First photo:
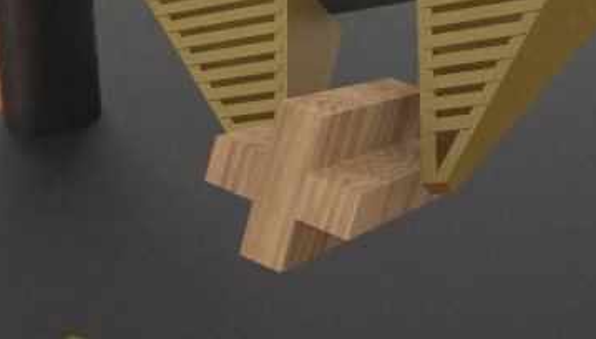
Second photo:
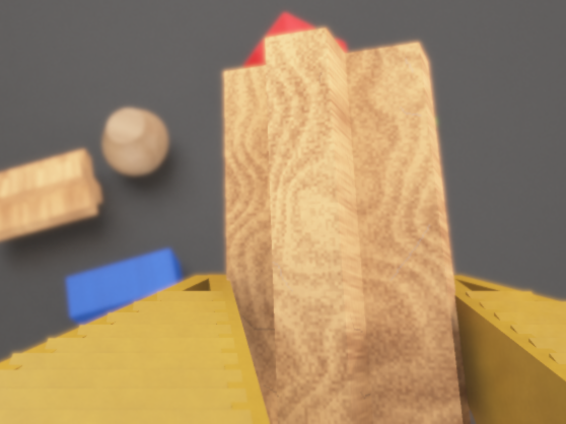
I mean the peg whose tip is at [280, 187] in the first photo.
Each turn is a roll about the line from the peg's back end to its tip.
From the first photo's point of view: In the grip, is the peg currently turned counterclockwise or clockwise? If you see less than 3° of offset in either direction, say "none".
Clockwise
